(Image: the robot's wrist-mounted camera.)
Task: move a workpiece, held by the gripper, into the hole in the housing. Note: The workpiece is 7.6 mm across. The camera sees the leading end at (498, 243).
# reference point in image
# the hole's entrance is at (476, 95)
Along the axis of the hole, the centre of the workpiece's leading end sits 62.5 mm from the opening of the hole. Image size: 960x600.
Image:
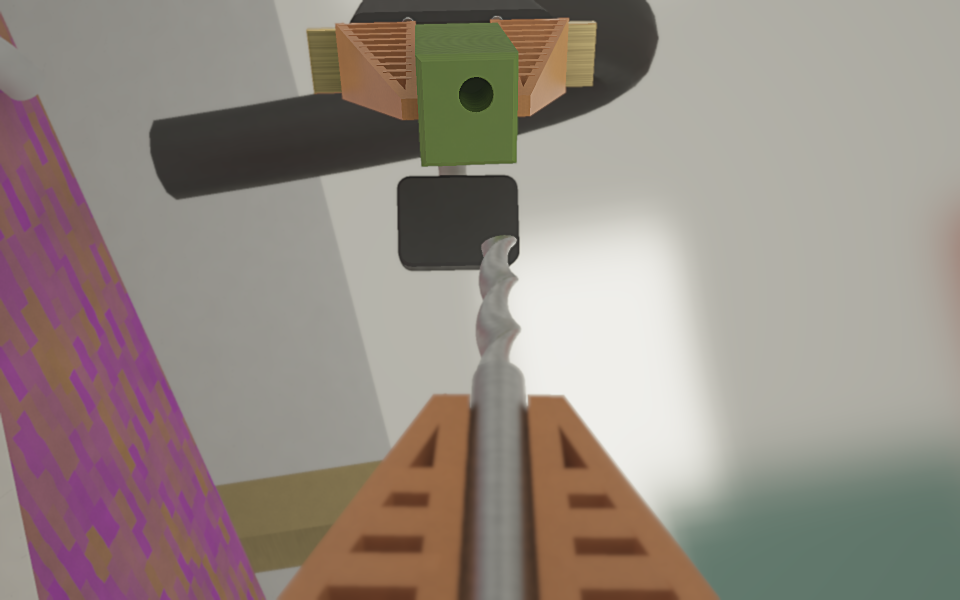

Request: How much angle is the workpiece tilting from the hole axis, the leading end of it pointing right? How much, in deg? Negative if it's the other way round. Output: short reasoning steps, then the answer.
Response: Leading end at (498, 243)
50 mm back along its center line: (498, 373)
If it were straight, that would be at (534, 385)
The difference has a component of 30.3 px left
At about 6.84 px/mm, that's 30.3 / 6.84 = 4.4 mm
Its rear end leans asin(4.4 / 50) = 5° that way, so its leading end points right
So: 5
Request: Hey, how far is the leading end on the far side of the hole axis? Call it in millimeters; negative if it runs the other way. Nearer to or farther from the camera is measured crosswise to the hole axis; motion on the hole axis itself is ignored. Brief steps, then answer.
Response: Leading end at (498, 243), hole at (476, 95)
Gap along the axis ≈ 62.5 mm
Pushed straight in, it lands at (476, 152)
Its miss has a component of 55.1 px away from the camera
Scale that way ≈ 3.52 px/mm
Offset = 55.1 / 3.52 = 15.7 mm
So: 15.7
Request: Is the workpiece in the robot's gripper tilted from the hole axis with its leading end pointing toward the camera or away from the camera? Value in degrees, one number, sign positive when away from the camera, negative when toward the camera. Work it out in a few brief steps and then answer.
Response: If it were straight, the workpiece would be seen about 25° from end-on
It's seen about 22° from end-on
Its rear end leans 25 - 22 = 3° toward the camera, so its leading end points away from the camera
So: 3
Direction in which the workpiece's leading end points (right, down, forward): [0.02, -0.45, 0.89]
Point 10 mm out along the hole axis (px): (478, 103)
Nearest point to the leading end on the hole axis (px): (499, 168)
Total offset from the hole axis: 16.2 mm
